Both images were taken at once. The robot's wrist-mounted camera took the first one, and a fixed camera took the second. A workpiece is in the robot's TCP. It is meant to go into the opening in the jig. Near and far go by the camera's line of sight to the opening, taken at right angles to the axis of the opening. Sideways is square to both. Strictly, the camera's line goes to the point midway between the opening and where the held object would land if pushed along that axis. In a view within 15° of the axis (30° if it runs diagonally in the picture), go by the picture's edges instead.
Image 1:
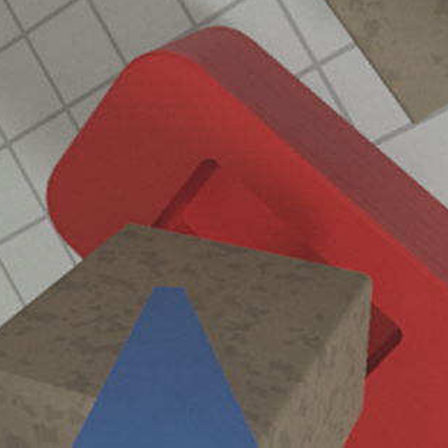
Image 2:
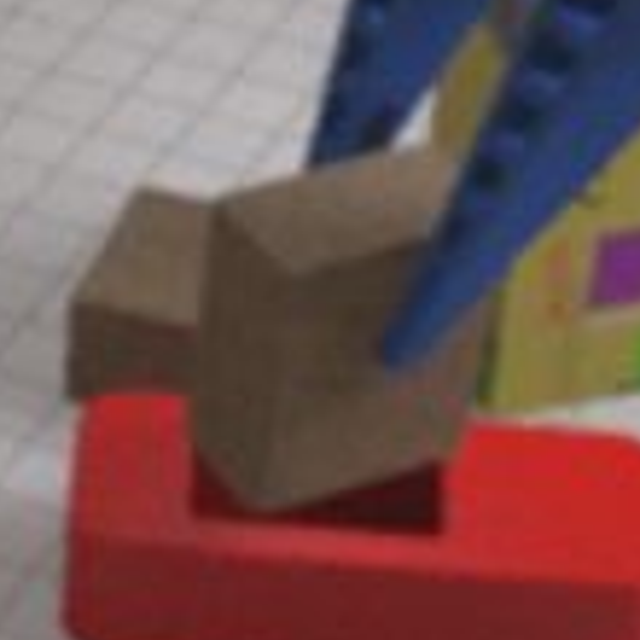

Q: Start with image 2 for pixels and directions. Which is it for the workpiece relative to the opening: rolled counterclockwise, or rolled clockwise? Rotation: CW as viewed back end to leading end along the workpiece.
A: counterclockwise
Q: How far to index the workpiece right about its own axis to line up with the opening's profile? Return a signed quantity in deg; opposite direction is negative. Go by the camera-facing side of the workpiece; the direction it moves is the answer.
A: -34
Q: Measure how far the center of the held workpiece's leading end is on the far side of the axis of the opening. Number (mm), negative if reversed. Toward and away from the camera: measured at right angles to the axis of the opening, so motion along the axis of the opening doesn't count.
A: 0
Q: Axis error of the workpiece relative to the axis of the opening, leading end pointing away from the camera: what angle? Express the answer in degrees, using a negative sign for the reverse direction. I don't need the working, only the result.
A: 1
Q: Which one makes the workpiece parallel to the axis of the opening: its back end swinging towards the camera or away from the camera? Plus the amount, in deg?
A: away, 1 degree
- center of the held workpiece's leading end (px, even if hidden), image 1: (240, 315)
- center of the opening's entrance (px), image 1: (261, 292)
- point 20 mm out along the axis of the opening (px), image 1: (214, 341)
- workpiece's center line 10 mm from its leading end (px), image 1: (216, 343)
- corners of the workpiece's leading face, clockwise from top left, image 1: (127, 223), (370, 275), (360, 412), (125, 349)
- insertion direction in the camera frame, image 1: [0.44, -0.19, 0.88]
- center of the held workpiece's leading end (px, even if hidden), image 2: (322, 443)
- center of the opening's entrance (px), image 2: (317, 484)
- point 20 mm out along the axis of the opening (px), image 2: (328, 389)
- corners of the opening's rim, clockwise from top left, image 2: (194, 430), (445, 450), (444, 540), (187, 518)
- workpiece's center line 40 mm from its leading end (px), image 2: (353, 251)
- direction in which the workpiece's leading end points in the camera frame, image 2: [-0.04, 0.76, 0.65]
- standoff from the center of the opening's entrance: 9 mm
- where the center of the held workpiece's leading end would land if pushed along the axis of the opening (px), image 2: (318, 485)
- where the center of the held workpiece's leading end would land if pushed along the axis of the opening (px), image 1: (260, 294)
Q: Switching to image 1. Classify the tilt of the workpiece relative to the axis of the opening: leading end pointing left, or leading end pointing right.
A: left
